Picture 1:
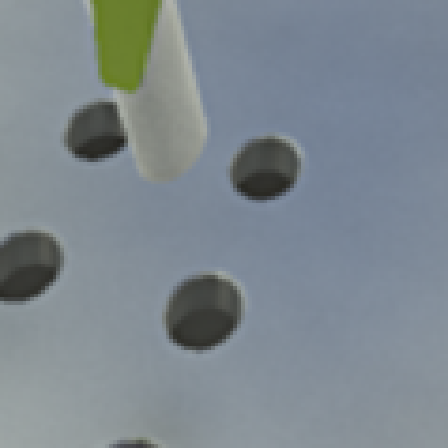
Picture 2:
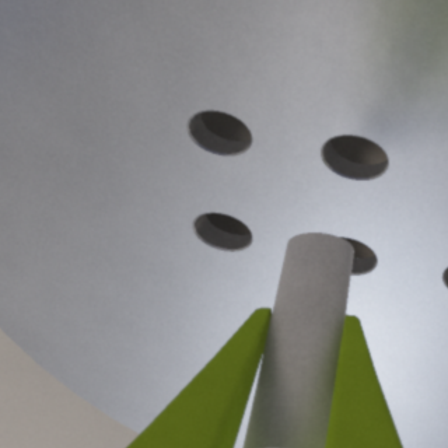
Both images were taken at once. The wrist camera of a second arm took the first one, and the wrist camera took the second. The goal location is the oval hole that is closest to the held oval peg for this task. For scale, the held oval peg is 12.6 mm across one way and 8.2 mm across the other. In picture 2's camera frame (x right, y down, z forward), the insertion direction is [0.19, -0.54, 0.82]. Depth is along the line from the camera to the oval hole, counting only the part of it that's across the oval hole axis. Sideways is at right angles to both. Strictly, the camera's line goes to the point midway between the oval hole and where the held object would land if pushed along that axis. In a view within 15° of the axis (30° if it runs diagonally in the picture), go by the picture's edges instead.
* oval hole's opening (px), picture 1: (204, 310)
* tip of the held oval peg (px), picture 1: (171, 144)
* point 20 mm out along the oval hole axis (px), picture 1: (209, 201)
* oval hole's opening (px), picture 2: (354, 157)
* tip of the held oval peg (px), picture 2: (320, 248)
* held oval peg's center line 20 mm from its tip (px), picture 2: (306, 331)
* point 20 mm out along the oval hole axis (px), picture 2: (331, 203)
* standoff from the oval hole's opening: 28.2 mm
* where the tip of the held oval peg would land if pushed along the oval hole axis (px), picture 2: (354, 178)
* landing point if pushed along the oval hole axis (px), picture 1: (167, 302)
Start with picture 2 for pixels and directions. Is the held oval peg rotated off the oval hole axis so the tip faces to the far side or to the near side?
near side
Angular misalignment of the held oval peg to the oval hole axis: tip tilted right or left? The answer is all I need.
left
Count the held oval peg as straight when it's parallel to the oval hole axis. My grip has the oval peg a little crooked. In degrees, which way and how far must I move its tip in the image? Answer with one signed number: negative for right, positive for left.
-11.5°
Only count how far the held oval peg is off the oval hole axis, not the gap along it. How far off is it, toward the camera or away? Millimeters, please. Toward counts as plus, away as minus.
-4.7 mm
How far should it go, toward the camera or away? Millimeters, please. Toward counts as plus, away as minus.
+4.7 mm
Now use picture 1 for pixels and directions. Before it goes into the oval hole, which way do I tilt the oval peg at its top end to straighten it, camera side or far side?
Far side
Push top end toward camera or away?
away
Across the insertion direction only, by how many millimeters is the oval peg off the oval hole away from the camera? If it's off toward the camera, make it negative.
+1.1 mm
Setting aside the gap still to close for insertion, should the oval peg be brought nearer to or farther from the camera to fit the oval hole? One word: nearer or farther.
nearer
